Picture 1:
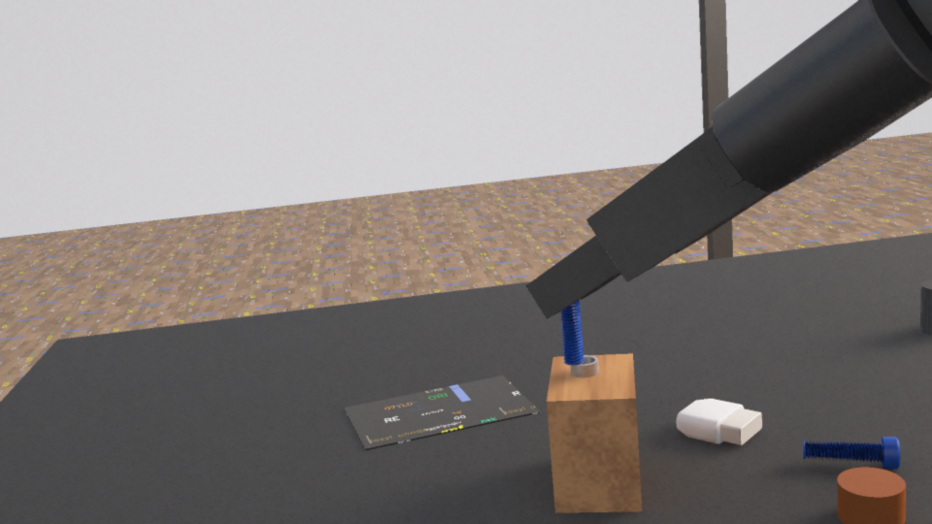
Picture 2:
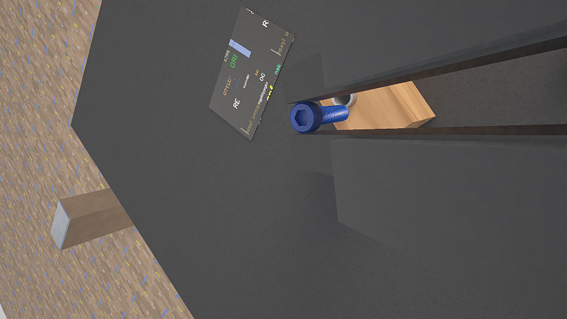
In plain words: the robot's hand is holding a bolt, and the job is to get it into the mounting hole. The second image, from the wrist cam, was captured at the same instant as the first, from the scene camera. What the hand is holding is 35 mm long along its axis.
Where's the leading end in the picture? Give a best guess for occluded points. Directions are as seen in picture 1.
(573, 362)
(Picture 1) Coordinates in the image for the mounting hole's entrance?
(584, 360)
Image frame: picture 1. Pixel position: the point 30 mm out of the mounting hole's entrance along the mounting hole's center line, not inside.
(579, 288)
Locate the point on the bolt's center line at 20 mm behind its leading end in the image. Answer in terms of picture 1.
(570, 313)
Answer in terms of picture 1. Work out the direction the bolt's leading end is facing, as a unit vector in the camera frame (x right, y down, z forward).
[0.09, 0.96, 0.25]
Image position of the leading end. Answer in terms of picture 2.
(341, 113)
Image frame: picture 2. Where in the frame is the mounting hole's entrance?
(342, 96)
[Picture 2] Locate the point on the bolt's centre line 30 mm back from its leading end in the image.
(309, 117)
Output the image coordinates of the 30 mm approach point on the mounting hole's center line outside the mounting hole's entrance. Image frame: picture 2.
(309, 97)
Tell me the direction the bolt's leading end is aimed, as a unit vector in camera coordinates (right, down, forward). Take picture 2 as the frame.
[0.58, -0.16, 0.80]
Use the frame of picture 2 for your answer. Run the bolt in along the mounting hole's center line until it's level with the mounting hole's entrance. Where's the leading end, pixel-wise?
(343, 112)
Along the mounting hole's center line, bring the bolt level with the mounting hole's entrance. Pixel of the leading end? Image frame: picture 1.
(574, 366)
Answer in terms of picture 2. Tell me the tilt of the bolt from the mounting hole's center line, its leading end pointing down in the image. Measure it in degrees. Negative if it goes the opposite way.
0
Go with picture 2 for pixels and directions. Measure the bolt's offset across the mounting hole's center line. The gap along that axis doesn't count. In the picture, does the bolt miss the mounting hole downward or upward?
It misses downward in the picture.
